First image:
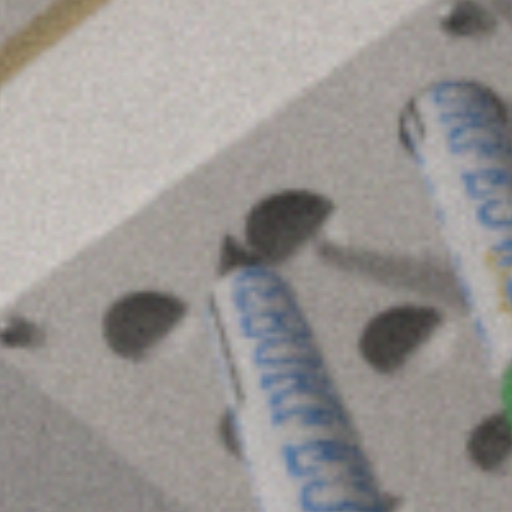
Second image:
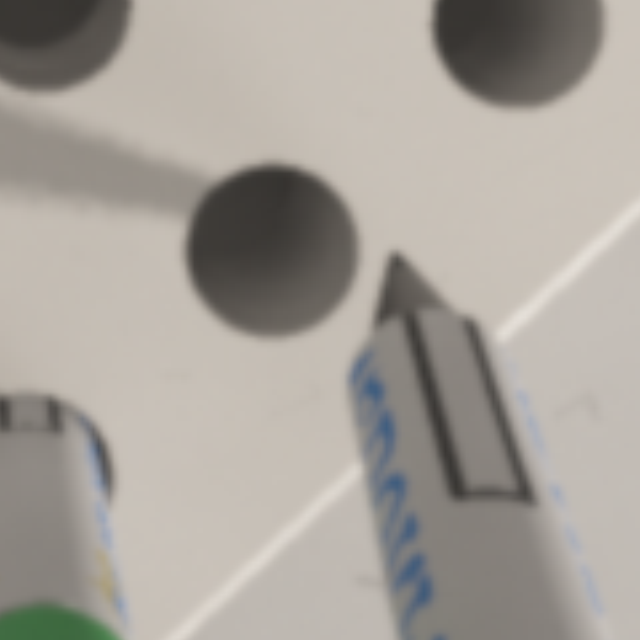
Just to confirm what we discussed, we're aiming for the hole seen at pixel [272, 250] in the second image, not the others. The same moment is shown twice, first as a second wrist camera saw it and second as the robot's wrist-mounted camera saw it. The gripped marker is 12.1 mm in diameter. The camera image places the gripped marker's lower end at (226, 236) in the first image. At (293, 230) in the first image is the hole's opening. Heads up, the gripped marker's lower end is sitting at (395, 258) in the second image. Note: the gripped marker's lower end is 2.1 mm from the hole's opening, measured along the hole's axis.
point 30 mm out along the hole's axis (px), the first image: (321, 378)
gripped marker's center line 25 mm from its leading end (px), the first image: (255, 319)
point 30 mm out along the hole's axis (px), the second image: (327, 325)
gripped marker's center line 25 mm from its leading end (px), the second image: (434, 400)
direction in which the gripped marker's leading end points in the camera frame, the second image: [0.04, -0.25, 0.97]
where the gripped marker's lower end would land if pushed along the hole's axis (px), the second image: (390, 253)
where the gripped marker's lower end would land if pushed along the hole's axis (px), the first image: (225, 227)
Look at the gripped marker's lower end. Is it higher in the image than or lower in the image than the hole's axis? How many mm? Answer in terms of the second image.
0 mm
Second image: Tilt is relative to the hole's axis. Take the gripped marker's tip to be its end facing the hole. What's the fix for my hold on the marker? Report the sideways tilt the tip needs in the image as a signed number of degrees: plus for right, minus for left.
-3°
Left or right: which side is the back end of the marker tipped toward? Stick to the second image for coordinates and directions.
Left
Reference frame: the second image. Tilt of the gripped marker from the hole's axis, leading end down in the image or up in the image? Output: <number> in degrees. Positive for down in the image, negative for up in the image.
-14
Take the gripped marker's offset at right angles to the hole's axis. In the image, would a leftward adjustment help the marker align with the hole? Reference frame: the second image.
Yes
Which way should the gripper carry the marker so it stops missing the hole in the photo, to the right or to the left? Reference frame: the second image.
It should carry it to the left.
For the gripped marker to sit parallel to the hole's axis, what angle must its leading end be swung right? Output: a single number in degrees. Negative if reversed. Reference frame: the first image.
6
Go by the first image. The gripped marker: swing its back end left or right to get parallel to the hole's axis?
left
